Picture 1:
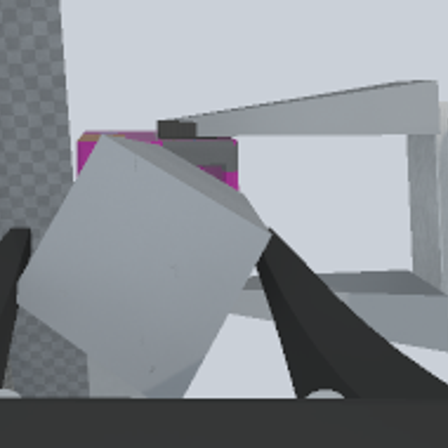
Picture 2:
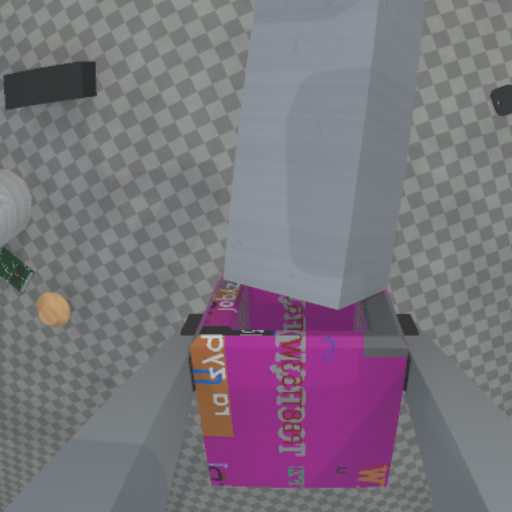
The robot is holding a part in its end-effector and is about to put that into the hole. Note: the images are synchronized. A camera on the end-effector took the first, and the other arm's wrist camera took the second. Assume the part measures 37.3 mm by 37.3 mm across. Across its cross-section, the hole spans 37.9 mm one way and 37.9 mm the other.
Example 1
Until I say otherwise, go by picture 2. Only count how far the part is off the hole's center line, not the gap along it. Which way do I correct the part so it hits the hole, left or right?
left
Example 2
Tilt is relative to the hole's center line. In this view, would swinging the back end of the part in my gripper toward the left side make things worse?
No
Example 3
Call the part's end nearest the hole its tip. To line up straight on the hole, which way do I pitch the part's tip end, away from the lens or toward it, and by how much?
Away from the lens, 10°
